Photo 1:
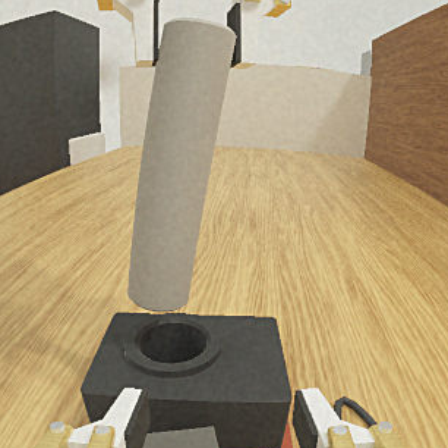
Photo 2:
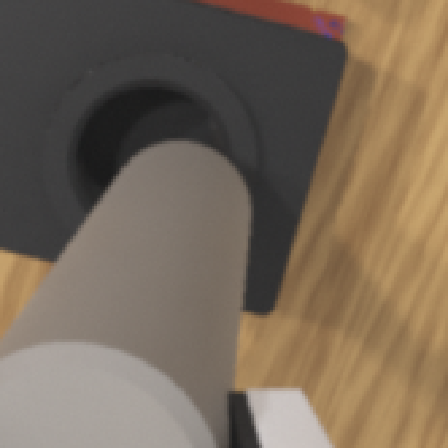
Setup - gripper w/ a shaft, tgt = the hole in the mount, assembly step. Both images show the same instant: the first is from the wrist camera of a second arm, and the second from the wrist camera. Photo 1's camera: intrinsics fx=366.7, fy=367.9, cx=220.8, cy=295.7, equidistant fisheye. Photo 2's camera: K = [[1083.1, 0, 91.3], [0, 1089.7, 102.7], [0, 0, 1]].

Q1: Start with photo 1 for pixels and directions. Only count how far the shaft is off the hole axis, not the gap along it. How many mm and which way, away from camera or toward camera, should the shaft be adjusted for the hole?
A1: 6.2 mm toward the camera.

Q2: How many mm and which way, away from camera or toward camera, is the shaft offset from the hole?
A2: 6.2 mm away from the camera.

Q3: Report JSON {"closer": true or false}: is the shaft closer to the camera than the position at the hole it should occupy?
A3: {"closer": false}

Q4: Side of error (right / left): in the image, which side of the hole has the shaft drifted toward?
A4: Left

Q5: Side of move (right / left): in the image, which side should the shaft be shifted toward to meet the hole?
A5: Right

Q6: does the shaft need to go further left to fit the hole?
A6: no

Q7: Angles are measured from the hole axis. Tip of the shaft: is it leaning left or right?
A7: Left.

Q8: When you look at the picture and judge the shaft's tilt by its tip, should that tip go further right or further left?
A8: The tip should go further right.

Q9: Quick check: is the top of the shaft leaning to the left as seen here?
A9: No.
